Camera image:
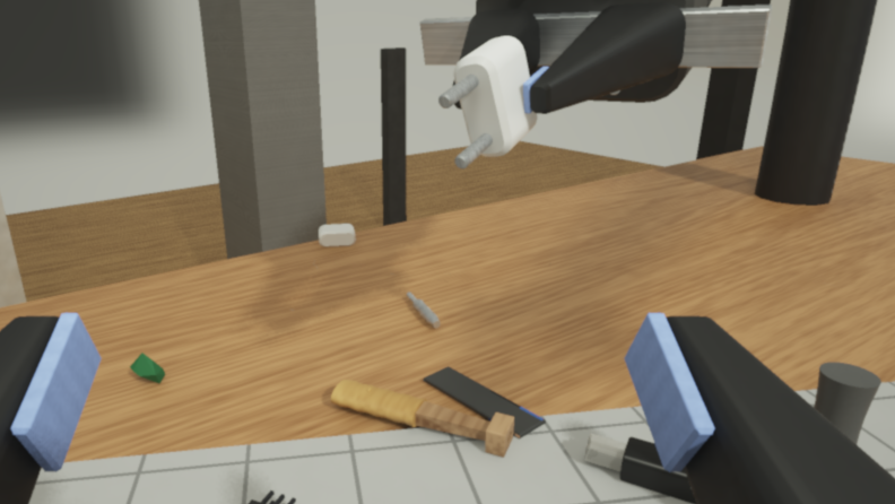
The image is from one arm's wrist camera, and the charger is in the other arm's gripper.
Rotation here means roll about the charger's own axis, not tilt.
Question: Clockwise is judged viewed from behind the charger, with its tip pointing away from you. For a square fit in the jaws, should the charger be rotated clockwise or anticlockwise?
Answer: anticlockwise
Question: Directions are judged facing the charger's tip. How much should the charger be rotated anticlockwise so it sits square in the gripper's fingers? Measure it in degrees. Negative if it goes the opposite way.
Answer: -10
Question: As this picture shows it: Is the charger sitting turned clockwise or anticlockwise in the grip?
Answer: anticlockwise
